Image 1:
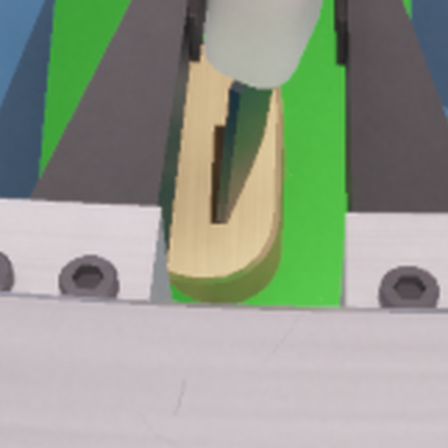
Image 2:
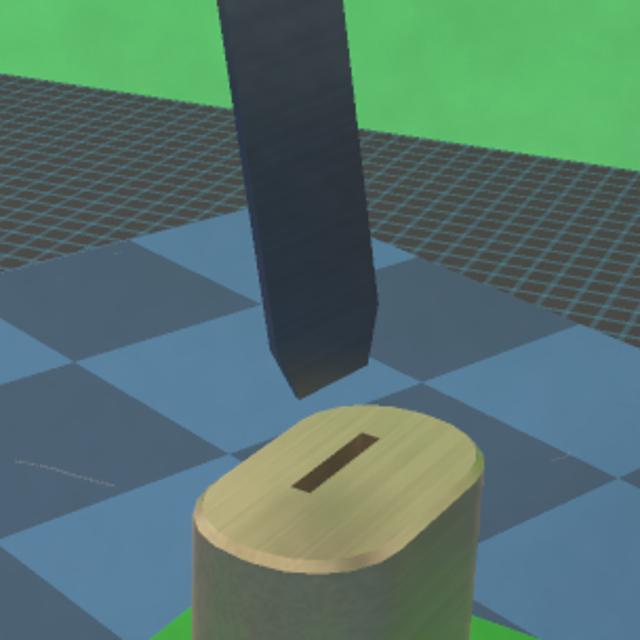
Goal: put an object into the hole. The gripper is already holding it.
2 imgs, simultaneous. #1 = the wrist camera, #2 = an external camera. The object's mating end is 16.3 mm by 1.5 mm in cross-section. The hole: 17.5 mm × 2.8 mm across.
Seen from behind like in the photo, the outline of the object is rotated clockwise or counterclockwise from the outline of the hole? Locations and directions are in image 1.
clockwise
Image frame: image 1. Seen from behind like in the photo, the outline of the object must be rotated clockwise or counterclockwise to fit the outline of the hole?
counterclockwise
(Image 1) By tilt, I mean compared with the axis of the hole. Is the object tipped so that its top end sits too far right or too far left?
right
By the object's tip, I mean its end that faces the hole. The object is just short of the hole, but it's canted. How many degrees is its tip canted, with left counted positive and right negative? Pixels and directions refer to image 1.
+5.2°
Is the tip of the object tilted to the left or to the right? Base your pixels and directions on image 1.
The tip is tilted to the left.
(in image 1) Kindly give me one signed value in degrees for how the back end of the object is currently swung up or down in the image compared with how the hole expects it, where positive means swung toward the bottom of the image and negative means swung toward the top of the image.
-9.0°
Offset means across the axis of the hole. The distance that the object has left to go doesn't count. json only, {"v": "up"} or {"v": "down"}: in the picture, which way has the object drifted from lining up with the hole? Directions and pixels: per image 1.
{"v": "down"}
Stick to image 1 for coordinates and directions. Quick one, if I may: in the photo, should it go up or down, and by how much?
Up, 5 mm
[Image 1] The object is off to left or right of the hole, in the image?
Right
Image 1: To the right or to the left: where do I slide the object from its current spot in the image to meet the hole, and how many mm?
To the left, 4 mm
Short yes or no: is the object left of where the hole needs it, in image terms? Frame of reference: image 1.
No
